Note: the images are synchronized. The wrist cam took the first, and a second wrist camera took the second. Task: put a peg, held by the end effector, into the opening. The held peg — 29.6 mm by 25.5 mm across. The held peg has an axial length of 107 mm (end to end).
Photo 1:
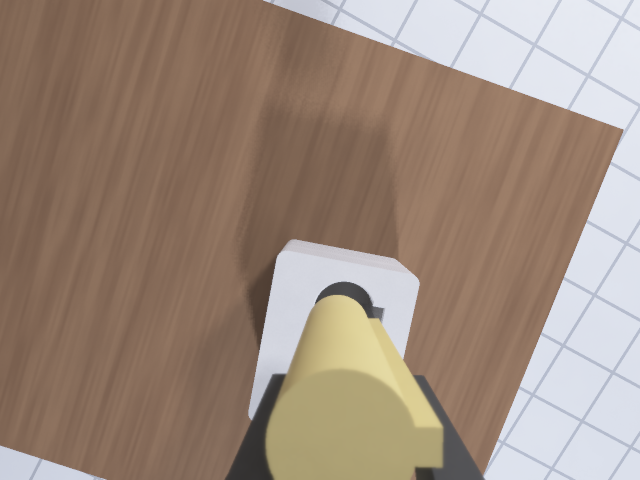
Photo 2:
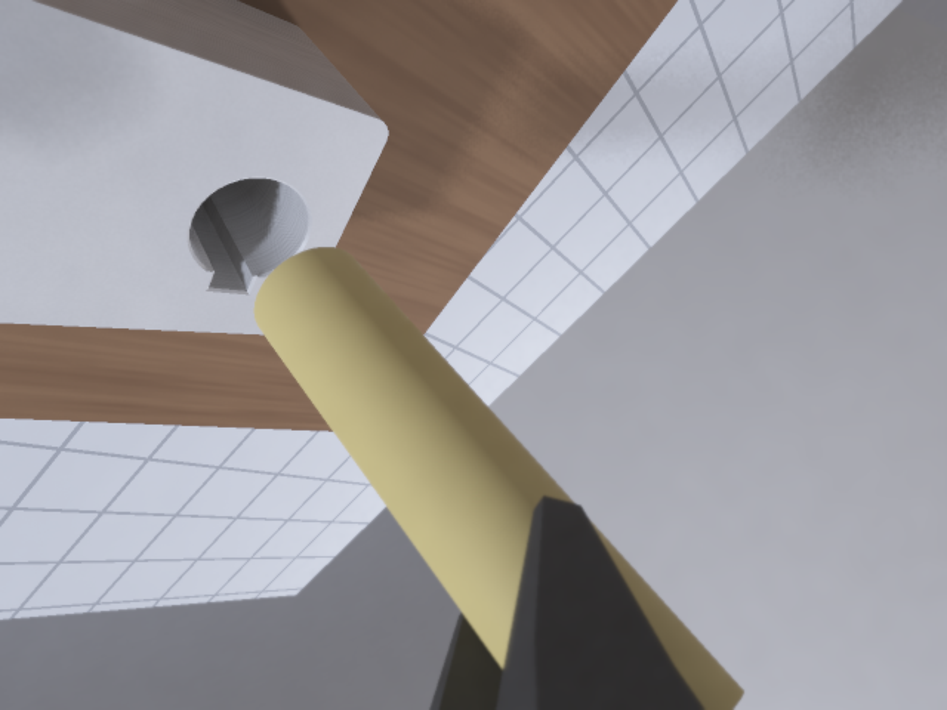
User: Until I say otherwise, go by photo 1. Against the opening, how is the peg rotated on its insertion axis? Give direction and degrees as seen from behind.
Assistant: Anticlockwise 10°
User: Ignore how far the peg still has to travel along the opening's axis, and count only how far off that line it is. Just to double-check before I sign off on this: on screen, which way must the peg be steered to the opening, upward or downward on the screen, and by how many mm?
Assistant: Downward, 2.1 mm
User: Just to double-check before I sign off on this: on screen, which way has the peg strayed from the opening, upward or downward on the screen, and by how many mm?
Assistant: Upward, 2.1 mm
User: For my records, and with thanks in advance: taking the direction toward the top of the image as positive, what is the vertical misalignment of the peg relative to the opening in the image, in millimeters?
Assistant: +2.1 mm
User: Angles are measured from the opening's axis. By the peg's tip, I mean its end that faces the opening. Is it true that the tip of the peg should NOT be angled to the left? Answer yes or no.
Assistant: no
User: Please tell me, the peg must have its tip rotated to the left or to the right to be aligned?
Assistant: To the left.
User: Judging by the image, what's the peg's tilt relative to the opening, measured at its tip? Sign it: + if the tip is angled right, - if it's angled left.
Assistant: 2°
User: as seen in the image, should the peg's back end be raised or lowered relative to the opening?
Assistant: it should be lowered.
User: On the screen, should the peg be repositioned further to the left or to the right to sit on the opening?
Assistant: It should be repositioned further to the right.
